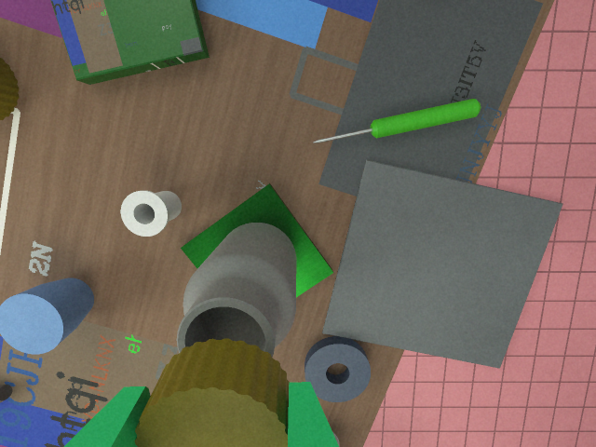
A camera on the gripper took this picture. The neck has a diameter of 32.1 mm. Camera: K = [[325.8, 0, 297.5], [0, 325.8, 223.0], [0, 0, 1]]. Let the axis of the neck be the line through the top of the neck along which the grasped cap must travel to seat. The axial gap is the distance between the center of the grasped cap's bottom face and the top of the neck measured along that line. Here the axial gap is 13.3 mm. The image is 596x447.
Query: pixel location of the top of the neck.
(225, 344)
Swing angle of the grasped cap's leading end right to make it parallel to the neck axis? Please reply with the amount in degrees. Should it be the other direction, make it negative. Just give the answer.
3
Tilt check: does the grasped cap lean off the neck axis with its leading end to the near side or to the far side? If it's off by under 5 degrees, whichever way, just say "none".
Near side
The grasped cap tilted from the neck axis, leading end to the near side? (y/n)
Yes
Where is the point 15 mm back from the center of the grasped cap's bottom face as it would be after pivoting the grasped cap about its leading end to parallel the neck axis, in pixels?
(212, 434)
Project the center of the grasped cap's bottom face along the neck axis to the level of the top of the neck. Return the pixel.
(234, 362)
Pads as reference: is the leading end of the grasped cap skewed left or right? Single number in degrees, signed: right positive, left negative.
0
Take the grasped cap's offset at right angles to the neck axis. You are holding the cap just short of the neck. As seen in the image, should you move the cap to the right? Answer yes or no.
No
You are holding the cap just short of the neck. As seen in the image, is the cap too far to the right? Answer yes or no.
Yes
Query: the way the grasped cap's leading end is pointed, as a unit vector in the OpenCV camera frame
[-0.01, -0.35, 0.94]
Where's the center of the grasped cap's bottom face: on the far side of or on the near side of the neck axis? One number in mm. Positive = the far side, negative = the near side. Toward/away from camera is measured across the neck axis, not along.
5.4
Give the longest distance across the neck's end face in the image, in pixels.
95 px
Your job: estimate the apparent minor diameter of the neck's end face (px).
85 px
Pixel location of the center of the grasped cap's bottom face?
(226, 391)
